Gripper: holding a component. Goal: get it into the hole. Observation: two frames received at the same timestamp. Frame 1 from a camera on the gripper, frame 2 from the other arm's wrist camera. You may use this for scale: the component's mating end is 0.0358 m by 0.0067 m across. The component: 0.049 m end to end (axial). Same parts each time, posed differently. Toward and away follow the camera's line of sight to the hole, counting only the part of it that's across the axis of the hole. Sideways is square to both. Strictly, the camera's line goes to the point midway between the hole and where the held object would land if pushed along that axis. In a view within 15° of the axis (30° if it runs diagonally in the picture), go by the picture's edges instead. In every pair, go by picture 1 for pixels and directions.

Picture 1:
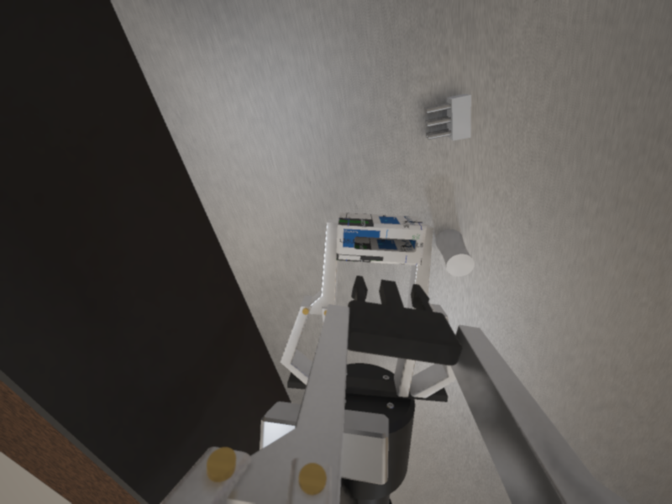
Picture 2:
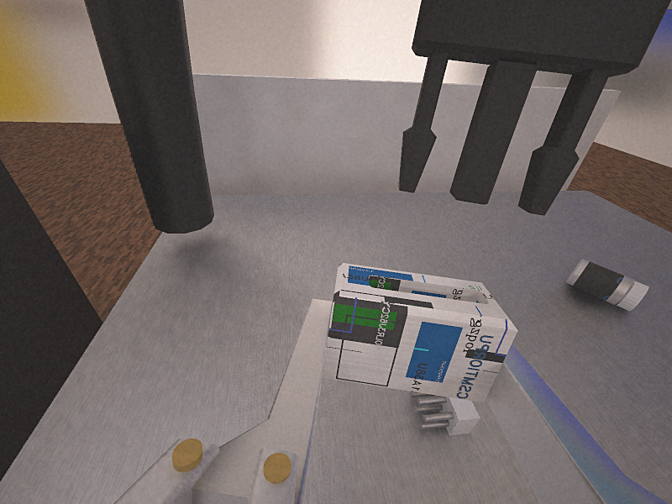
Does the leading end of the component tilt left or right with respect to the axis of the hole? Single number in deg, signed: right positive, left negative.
-1
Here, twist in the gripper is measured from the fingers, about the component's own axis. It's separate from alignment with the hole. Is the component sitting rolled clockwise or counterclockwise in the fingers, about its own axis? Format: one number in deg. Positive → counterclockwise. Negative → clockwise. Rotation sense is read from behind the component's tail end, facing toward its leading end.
0
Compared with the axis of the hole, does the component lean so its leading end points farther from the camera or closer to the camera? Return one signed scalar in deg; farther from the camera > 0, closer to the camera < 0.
-1
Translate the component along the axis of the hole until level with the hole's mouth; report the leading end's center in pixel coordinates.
(381, 263)

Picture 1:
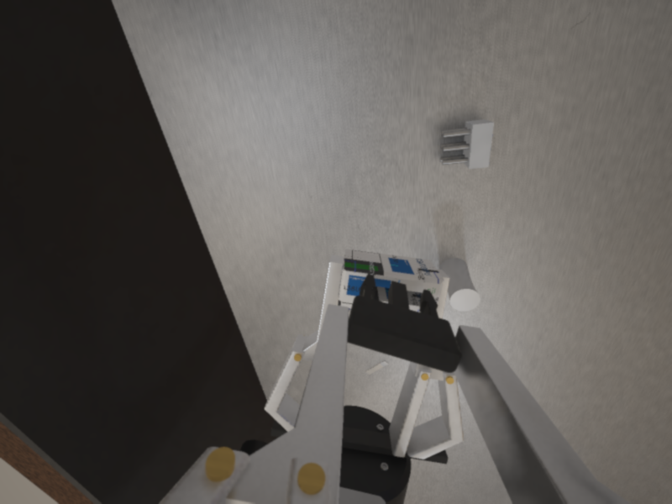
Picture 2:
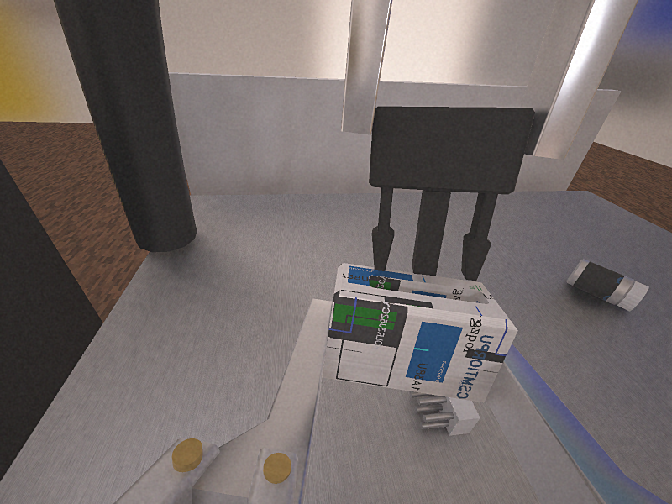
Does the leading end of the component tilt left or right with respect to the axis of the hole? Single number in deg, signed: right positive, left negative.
5
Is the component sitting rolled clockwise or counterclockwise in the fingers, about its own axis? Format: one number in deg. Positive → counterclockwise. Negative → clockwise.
-5
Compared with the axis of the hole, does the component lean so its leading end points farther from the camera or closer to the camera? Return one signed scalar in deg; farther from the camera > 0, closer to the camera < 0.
2
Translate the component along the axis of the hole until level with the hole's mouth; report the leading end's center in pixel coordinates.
(396, 285)

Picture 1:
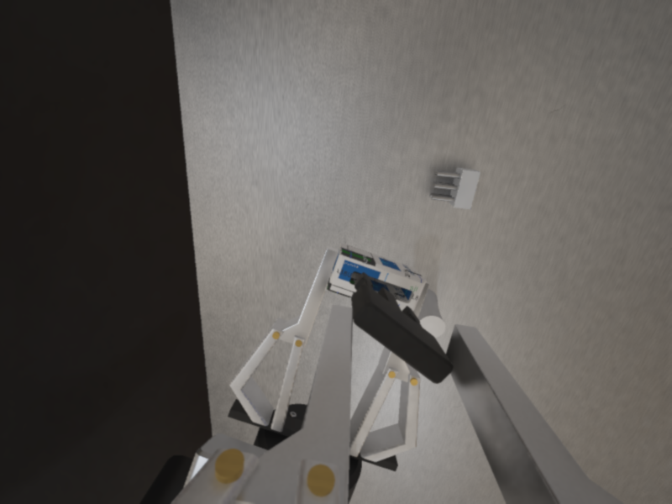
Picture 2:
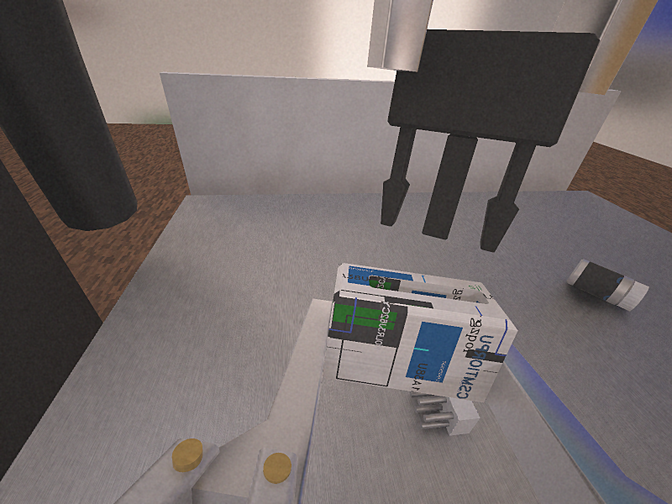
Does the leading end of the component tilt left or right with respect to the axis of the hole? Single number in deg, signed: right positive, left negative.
0
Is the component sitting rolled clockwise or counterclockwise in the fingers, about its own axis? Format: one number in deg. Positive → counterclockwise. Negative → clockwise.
-30
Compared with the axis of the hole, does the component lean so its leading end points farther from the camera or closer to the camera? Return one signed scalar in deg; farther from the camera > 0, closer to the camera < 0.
0
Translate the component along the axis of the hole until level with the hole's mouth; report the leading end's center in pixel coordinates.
(379, 284)

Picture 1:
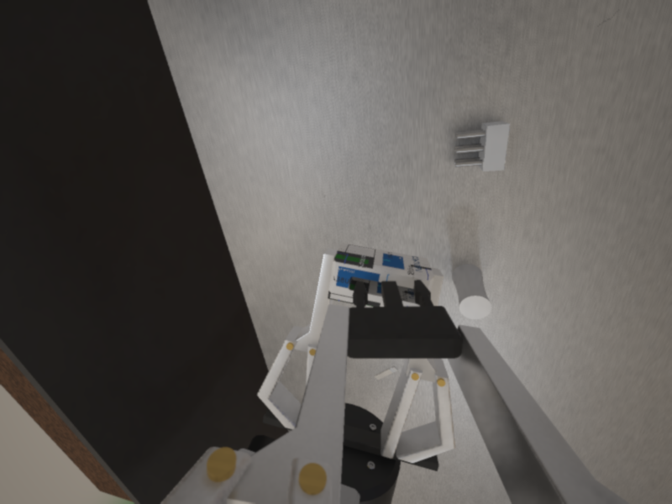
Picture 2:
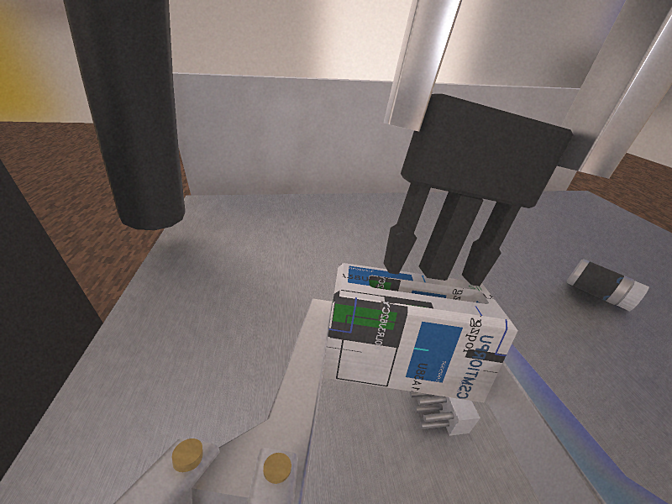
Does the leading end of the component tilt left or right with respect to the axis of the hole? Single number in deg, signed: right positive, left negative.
-6
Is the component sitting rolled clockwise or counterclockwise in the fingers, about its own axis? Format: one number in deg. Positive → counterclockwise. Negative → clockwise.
11
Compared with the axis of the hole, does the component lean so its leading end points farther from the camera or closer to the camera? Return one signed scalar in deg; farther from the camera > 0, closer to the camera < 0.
-2
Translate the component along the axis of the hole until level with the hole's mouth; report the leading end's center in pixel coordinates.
(388, 284)

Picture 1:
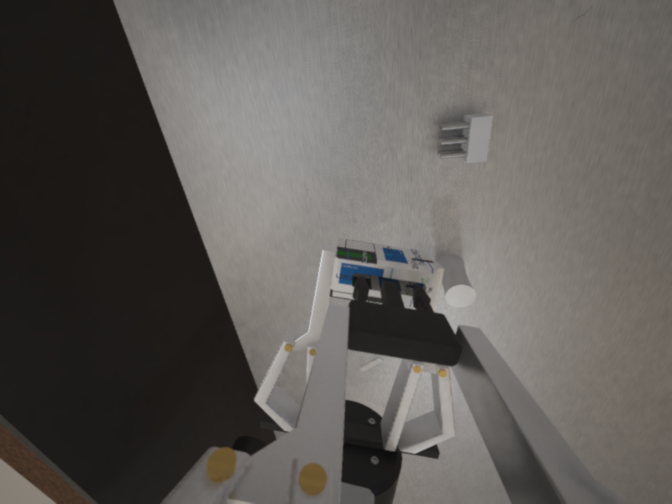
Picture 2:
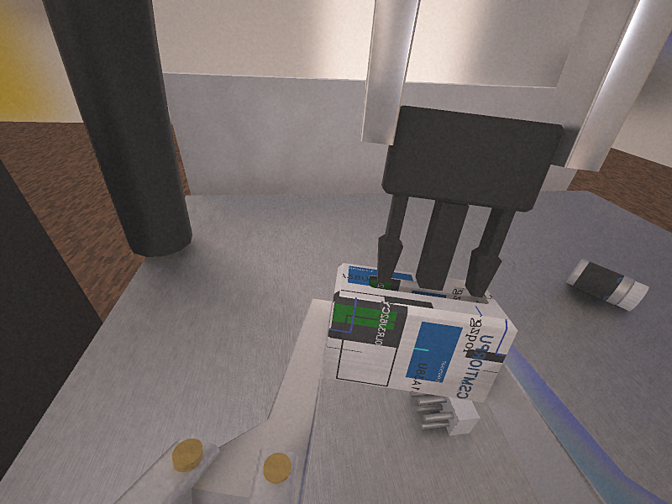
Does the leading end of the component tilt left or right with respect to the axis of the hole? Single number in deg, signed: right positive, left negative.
0
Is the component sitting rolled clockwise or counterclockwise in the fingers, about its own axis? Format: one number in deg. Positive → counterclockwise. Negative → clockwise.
0
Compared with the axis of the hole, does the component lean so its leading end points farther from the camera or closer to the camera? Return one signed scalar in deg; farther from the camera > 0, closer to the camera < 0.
0
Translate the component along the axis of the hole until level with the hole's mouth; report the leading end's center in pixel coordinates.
(388, 285)
